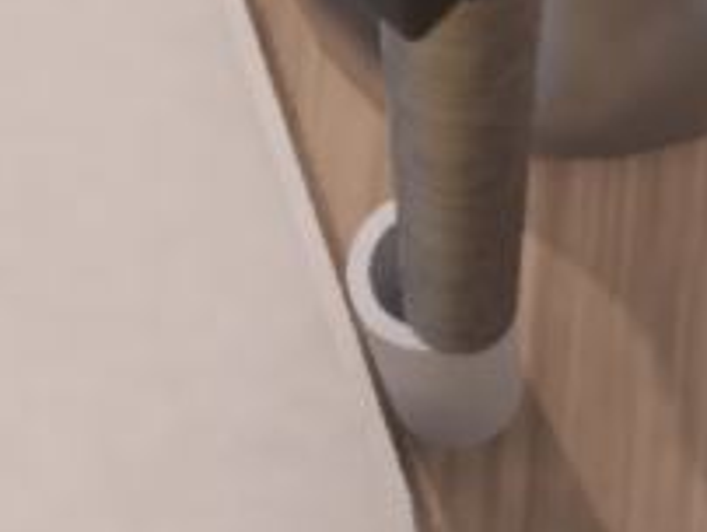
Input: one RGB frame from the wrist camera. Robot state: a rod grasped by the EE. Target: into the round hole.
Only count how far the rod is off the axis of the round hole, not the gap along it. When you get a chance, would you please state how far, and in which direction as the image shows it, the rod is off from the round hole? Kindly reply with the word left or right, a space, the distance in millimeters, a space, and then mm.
right 2 mm

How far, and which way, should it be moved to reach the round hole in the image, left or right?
2 mm left

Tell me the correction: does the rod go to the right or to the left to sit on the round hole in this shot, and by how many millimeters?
To the left, 2 millimeters

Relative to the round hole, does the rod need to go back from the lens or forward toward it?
Back from the lens, 8 mm.

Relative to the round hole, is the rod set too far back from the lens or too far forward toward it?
Too far forward toward the lens, 8 mm.

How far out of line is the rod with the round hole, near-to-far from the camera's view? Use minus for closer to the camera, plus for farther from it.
-8 mm

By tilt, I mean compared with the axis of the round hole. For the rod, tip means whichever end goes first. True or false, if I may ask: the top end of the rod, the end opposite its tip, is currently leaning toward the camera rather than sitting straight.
False

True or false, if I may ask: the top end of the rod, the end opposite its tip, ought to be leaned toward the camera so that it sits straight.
True

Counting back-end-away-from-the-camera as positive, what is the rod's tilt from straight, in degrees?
3 degrees

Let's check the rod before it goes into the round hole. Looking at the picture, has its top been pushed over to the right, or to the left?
Right

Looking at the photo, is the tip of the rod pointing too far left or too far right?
It's pointing too far left.

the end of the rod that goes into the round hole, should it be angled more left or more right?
right
